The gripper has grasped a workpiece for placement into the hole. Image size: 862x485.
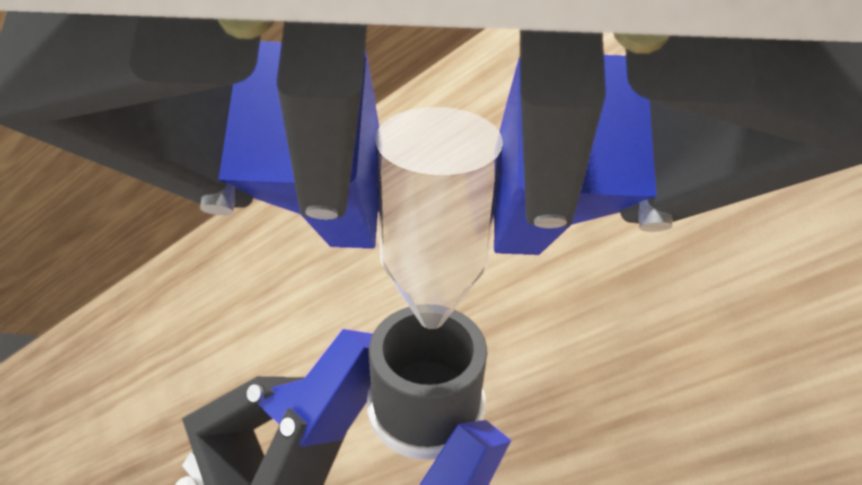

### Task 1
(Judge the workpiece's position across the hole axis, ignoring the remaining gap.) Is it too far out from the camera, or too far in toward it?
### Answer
Too far in toward the camera, 6.8 mm.
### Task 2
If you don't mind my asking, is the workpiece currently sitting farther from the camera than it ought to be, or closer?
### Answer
closer
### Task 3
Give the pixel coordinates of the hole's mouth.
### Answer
(428, 346)
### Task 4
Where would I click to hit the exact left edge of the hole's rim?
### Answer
(382, 345)
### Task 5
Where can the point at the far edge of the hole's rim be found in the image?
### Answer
(429, 312)
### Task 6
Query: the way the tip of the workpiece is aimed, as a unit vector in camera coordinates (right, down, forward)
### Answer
[-0.03, 0.75, 0.66]
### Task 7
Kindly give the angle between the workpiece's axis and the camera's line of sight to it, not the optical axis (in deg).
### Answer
41 degrees
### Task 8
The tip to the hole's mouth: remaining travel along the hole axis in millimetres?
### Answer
18.5 mm
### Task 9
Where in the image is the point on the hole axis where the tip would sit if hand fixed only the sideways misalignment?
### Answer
(429, 298)
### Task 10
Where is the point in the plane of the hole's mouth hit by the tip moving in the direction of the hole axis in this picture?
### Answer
(430, 368)
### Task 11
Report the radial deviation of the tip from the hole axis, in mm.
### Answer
6.8 mm
